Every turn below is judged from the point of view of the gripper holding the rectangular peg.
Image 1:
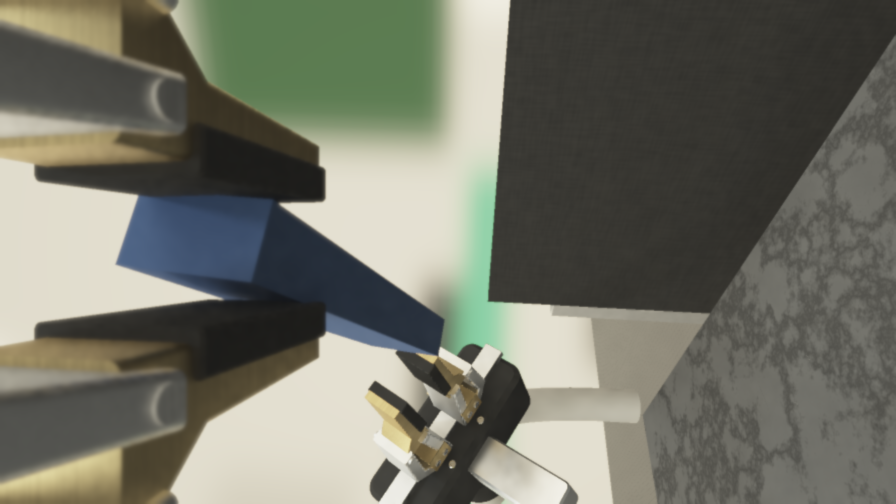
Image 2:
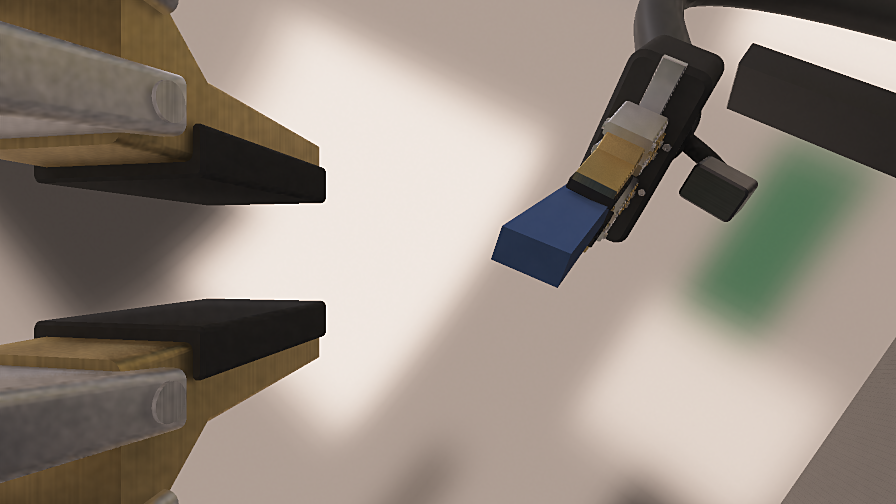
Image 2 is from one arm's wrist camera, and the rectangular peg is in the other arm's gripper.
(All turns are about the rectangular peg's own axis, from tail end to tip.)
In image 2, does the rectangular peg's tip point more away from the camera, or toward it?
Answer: toward

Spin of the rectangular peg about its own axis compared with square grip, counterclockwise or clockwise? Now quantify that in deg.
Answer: 6 degrees clockwise

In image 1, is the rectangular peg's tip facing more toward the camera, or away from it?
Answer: away
